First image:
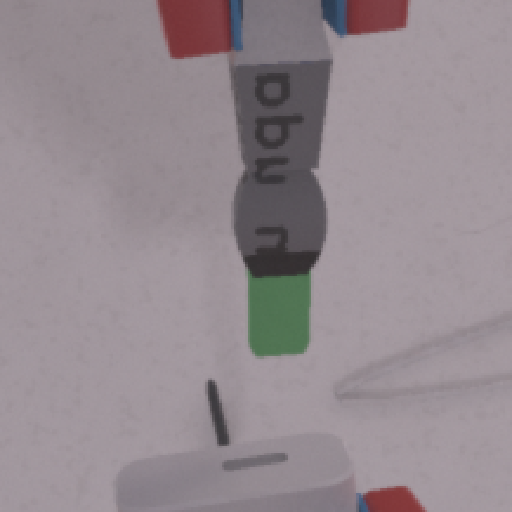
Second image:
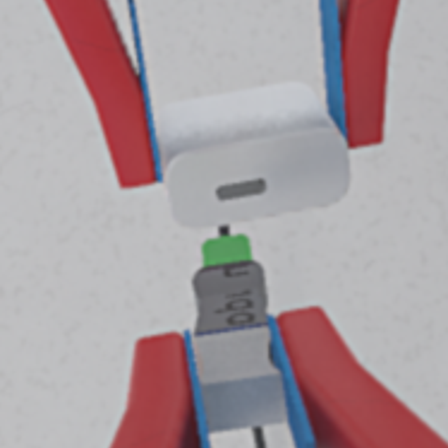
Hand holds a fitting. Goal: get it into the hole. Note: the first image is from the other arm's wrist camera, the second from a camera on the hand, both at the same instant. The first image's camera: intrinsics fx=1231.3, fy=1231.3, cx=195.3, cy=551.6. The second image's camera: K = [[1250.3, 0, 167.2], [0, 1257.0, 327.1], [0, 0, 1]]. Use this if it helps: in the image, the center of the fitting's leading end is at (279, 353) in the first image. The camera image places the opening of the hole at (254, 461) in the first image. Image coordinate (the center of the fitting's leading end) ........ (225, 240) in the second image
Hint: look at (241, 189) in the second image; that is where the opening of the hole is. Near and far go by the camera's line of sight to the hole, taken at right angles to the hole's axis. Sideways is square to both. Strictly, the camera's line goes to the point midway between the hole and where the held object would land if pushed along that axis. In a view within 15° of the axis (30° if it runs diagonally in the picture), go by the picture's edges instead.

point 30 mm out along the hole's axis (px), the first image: (231, 267)
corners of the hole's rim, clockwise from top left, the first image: (221, 461), (285, 451), (288, 461), (223, 471)
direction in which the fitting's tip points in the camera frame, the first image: [0.04, 0.85, 0.52]
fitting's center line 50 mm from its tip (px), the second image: (240, 391)
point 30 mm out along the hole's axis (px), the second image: (267, 254)
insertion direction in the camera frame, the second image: [-0.09, -0.46, 0.88]
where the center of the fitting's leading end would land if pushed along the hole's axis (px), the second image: (214, 208)
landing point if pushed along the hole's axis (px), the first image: (289, 446)

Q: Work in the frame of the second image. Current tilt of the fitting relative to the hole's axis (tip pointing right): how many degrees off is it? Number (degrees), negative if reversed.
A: 5.7

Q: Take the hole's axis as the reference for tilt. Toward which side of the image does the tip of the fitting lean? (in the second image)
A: Right

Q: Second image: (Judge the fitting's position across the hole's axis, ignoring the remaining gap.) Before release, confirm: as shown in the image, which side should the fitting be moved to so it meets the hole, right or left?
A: Right

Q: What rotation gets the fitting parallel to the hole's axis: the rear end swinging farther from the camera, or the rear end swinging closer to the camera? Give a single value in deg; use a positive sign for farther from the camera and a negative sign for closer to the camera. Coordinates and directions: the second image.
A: -0.2

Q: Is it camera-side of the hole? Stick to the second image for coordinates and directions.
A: No.

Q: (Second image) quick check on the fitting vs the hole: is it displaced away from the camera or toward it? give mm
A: away from the camera, 1.7 mm

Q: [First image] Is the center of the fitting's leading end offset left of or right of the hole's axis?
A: right

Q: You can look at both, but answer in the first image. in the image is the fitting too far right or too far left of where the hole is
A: too far right
